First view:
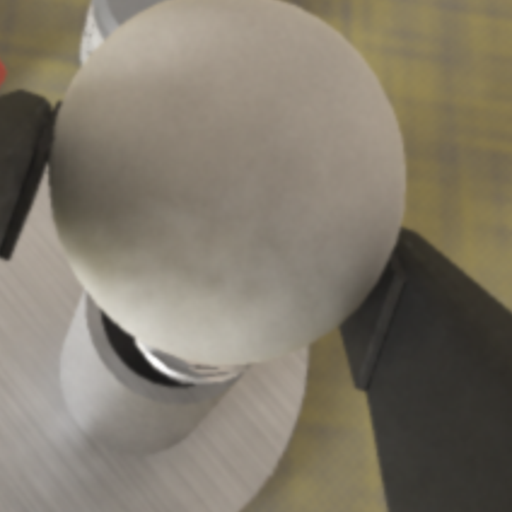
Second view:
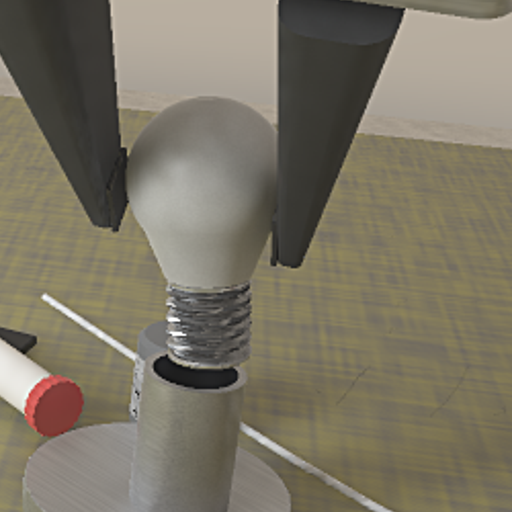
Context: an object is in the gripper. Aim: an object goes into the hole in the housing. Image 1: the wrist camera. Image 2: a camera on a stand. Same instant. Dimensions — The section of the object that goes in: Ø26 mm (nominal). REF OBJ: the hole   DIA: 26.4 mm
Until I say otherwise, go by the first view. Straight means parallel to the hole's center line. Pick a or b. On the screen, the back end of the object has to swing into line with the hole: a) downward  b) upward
a

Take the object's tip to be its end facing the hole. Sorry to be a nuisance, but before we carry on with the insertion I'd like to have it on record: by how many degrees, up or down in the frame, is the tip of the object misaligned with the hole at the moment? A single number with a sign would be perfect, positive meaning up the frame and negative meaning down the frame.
-3°
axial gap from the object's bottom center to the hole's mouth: 6.2 mm
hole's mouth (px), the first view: [175, 305]

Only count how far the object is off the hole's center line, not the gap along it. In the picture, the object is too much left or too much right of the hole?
Too much right

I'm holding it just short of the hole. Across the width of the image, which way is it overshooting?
To the right.
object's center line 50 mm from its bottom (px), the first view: [222, 186]
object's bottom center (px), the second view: [209, 355]
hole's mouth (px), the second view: [195, 370]
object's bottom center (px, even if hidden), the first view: [201, 306]
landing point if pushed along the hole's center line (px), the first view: [194, 316]
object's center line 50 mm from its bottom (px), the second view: [207, 196]

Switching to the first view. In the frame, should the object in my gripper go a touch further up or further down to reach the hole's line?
up
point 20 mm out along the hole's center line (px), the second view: [203, 310]
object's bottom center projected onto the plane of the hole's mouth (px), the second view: [206, 373]
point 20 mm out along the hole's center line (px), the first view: [196, 270]
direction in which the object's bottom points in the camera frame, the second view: [0.06, 0.95, 0.32]

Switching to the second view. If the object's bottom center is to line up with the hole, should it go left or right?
left
